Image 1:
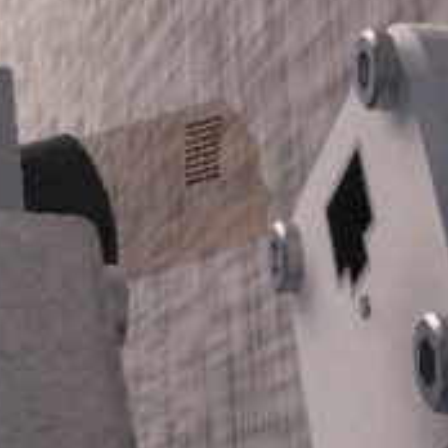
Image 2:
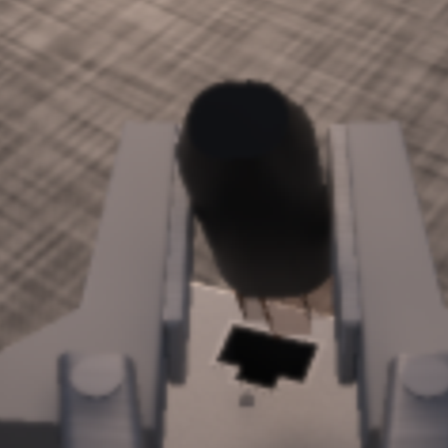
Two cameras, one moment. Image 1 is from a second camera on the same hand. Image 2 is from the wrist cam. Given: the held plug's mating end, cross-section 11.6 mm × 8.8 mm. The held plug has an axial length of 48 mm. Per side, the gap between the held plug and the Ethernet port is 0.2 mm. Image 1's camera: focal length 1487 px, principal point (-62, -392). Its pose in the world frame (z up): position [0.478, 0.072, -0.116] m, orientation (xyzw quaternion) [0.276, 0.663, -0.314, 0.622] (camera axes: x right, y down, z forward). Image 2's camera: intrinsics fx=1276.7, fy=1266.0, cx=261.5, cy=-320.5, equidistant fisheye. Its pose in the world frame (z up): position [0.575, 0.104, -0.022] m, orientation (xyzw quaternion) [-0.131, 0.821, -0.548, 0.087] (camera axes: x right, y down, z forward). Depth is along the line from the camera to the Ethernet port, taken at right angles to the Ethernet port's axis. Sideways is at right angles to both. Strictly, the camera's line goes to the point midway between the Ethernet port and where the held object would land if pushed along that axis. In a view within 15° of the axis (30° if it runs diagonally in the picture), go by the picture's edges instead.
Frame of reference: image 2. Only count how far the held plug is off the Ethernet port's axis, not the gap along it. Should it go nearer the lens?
Yes
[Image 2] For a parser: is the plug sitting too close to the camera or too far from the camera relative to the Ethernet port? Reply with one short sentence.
It is too far from the camera.
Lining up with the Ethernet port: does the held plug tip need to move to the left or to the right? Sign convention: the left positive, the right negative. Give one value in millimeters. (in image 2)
3
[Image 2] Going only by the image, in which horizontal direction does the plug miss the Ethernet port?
Rightward
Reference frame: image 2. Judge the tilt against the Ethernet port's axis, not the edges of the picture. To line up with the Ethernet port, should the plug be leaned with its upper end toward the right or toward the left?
Its upper end should be leaned toward the right.
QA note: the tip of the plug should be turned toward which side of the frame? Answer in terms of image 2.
Left
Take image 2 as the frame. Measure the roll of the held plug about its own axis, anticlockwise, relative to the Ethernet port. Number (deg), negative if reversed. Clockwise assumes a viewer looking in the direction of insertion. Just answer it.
18
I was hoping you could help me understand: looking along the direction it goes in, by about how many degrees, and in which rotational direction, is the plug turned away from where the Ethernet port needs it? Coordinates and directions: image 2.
18° counterclockwise
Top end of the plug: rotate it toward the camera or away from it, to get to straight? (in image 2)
Away
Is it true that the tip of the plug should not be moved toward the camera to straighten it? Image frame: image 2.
No
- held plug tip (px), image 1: (241, 169)
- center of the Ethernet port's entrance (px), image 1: (348, 214)
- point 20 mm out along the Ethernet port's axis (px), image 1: (134, 201)
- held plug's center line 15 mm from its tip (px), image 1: (91, 213)
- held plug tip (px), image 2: (291, 297)
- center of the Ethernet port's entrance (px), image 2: (267, 353)
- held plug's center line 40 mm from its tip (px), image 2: (249, 157)
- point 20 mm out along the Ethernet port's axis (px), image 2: (268, 258)
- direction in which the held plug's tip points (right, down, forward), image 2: [0.13, 0.76, 0.64]
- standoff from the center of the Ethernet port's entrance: 10 mm
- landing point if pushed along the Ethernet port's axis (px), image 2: (290, 343)
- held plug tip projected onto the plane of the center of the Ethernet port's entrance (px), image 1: (350, 176)
